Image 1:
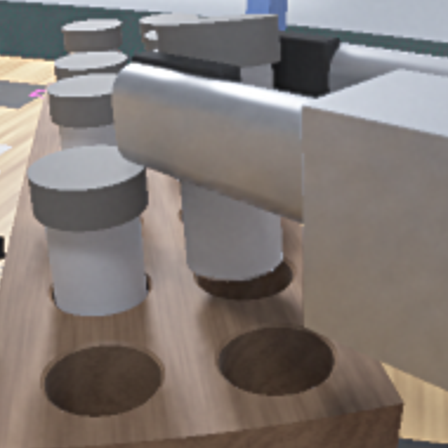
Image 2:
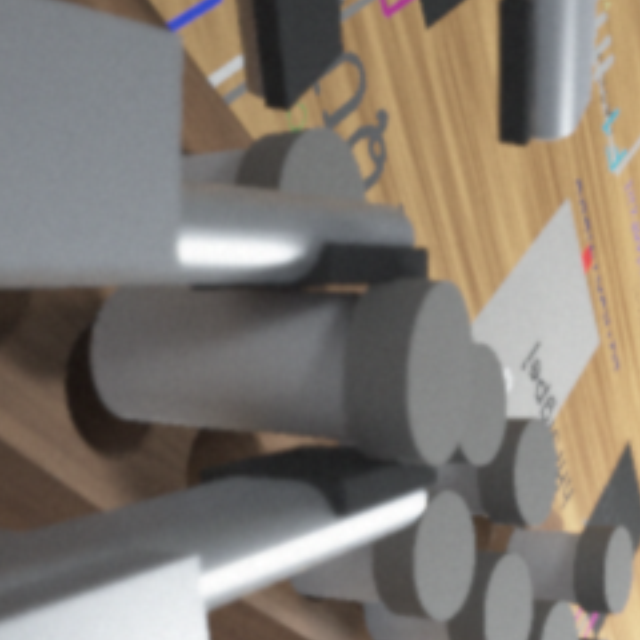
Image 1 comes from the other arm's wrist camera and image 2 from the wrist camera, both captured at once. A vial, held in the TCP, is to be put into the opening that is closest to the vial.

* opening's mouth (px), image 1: (244, 272)
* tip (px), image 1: (234, 264)
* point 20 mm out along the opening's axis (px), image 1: (242, 186)
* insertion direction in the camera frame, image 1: [0.07, 0.95, 0.31]
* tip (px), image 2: (128, 349)
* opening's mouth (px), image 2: (117, 385)
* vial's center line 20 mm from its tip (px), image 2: (244, 358)
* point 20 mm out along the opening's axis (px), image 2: (217, 387)
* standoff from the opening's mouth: 5.4 mm
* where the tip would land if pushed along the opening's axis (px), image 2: (102, 349)
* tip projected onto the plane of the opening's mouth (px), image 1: (235, 287)
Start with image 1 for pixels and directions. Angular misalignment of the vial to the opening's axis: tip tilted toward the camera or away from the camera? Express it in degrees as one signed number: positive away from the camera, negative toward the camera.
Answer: -8
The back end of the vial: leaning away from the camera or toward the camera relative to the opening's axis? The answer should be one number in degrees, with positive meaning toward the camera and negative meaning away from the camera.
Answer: -8
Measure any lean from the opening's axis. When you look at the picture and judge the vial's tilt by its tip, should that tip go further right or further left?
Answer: The tip should go further left.
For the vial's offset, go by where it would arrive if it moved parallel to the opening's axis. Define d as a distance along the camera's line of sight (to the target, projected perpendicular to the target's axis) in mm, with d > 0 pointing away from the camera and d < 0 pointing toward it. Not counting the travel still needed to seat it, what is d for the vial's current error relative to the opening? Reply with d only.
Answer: -5.7
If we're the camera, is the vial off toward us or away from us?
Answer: toward us
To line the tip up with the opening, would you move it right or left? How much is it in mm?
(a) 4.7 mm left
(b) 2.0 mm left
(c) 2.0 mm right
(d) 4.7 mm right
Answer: c
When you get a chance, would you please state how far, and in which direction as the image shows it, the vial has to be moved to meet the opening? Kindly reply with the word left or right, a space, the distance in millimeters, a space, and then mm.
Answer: right 2.0 mm
